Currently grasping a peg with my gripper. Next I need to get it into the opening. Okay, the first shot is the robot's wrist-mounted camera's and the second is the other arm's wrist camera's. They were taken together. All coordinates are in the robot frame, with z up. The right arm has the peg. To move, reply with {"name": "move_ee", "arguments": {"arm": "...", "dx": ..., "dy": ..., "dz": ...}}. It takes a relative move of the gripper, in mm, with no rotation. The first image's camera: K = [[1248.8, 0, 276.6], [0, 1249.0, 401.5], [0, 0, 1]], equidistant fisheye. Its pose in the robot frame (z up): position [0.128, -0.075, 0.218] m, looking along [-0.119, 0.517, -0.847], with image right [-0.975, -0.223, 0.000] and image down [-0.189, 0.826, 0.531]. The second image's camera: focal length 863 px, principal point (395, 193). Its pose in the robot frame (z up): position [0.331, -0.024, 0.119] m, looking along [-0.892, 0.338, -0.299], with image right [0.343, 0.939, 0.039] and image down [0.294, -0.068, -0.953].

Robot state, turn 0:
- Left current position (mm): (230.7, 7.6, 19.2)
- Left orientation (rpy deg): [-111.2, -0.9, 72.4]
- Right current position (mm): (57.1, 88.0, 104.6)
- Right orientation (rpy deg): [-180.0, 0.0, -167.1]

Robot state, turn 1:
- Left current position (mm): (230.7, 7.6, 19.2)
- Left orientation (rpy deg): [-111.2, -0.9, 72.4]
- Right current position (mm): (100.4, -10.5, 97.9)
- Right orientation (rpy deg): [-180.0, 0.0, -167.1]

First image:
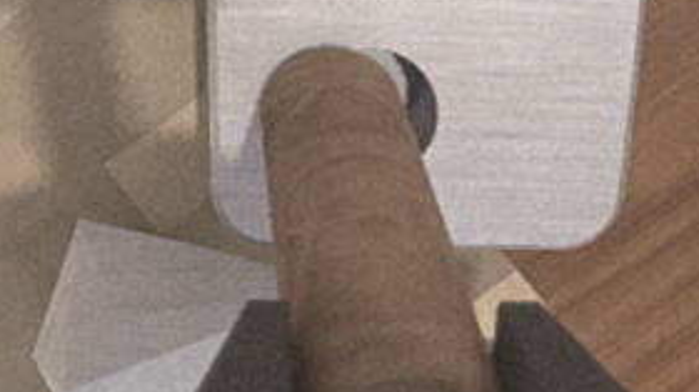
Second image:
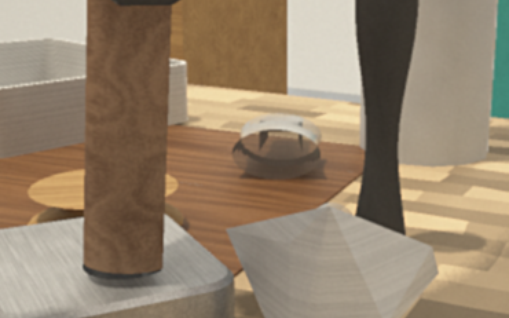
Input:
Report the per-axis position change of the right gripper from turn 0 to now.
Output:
(43.3, -98.5, -6.7)
